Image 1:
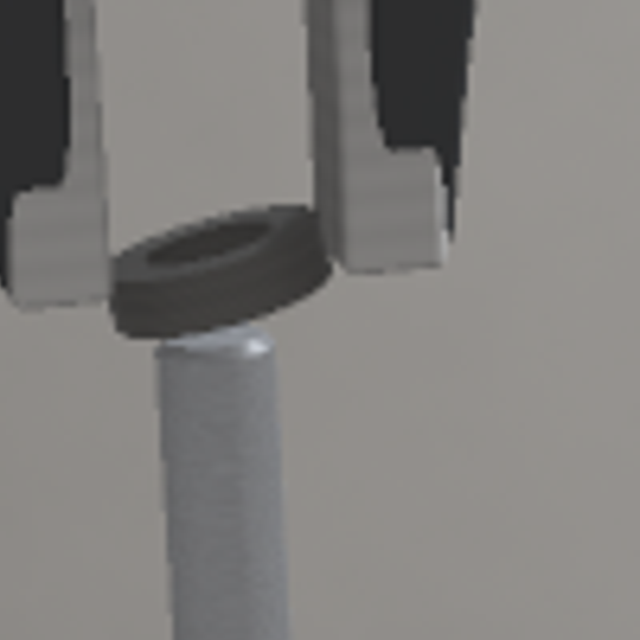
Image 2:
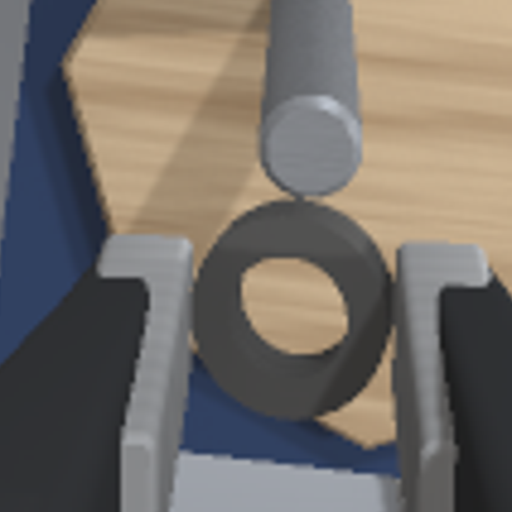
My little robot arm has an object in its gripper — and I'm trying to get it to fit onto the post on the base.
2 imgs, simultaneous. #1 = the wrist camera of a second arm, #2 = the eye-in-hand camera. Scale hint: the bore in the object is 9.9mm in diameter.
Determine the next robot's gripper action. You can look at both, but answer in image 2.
Swing the object's back end 11 degrees to the right, pivoting on its leading end. Move the object 0.8 mm to the right and 10.6 mm nearer to the camera. Then push it straight on.

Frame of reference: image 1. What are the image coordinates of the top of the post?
(214, 335)

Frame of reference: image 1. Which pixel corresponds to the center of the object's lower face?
(224, 301)

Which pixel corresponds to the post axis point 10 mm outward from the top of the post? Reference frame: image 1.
(207, 210)

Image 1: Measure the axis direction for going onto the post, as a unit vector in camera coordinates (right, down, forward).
[0.11, 0.95, 0.30]

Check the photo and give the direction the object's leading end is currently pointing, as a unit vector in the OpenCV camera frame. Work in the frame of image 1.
[0.30, 0.92, 0.26]

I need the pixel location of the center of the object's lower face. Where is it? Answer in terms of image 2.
(299, 295)

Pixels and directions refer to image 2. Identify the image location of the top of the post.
(310, 150)

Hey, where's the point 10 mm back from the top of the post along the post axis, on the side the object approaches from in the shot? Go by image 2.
(310, 191)

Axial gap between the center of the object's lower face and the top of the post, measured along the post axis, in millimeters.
5.2 mm

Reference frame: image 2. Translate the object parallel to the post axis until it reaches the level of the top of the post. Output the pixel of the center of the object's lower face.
(299, 270)

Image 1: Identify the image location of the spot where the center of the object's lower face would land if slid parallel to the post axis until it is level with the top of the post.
(228, 369)
